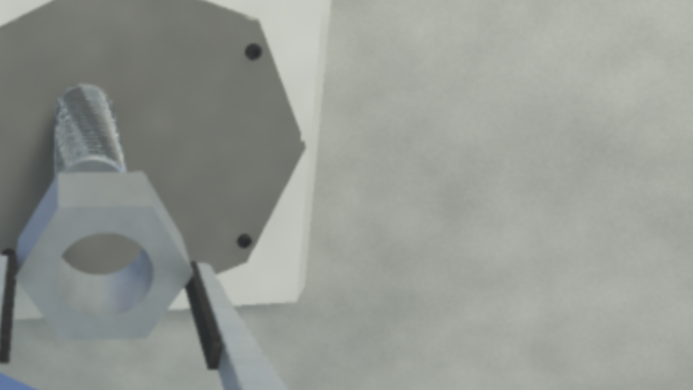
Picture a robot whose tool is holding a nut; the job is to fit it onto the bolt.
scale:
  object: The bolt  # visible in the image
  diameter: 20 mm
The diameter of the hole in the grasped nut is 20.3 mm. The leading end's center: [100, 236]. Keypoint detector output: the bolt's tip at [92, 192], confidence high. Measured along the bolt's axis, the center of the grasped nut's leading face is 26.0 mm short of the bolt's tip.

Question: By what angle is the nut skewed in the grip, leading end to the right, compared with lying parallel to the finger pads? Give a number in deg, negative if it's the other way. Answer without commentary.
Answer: 0
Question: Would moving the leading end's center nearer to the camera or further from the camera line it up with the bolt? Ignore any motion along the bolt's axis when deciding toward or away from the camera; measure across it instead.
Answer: further
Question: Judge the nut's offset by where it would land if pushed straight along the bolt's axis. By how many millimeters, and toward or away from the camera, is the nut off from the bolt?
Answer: 1.0 mm toward the camera.
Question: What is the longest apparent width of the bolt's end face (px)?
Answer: 70 px
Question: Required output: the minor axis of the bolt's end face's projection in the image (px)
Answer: 63 px
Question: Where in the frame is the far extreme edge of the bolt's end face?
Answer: [95, 223]
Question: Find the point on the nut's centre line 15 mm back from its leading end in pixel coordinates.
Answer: [104, 270]
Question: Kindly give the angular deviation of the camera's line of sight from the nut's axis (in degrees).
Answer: 29 degrees
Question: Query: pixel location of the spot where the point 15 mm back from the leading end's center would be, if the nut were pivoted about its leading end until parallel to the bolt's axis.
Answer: [104, 270]
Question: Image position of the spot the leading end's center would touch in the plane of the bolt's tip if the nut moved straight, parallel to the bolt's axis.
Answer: [94, 188]
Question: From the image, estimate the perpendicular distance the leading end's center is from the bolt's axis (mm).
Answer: 1.2 mm
